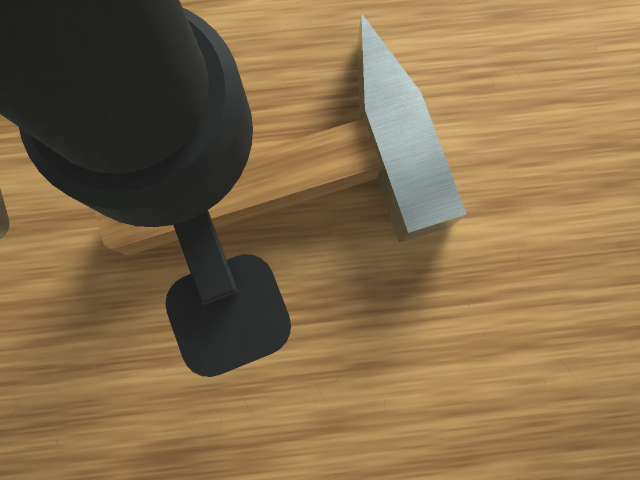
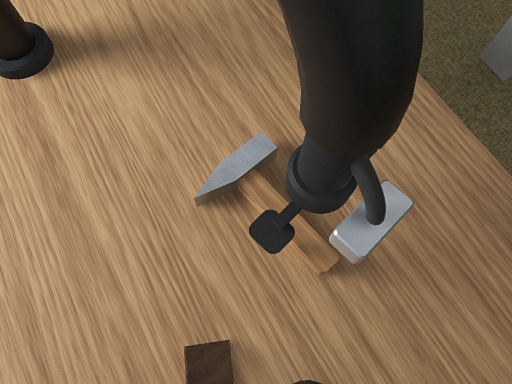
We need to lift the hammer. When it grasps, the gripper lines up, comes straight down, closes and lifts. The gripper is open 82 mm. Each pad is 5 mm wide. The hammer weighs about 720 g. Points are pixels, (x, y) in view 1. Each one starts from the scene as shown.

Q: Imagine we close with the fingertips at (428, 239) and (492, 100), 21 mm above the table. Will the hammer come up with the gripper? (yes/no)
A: no

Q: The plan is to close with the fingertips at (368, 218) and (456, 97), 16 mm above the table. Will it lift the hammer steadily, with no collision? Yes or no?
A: No
